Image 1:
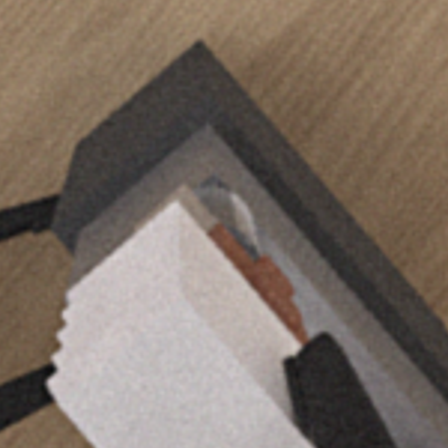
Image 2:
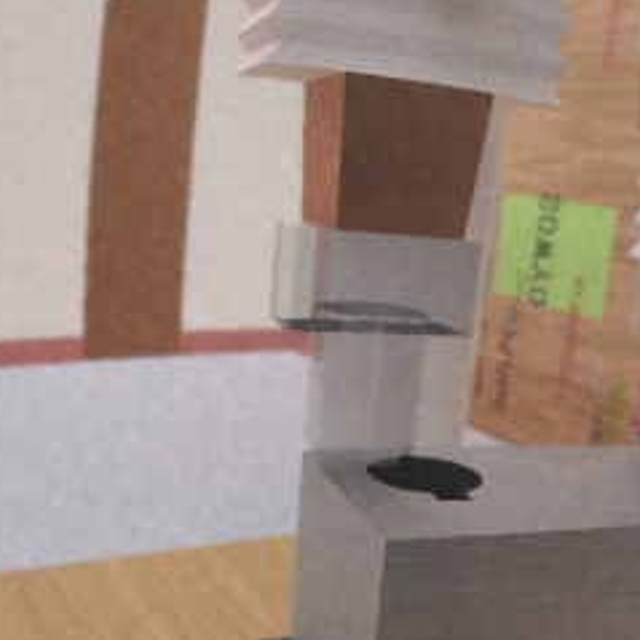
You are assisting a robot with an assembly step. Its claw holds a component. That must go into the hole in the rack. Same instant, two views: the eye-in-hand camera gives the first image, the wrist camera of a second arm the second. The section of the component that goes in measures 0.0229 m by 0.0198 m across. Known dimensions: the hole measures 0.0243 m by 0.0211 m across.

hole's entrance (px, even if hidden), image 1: (214,280)
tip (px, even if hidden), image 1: (208,229)
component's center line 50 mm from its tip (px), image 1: (219,331)
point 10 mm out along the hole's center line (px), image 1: (216,298)
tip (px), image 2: (358,443)
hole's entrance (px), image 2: (425,473)
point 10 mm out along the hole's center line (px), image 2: (431,420)
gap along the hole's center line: 4 mm
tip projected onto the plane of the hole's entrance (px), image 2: (357,462)
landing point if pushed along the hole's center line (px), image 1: (207,223)

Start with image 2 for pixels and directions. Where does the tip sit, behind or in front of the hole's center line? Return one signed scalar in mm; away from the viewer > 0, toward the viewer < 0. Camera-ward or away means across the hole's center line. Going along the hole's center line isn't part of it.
2

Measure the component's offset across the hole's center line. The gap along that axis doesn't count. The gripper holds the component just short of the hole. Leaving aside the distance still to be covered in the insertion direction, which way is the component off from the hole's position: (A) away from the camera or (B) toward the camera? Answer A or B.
A
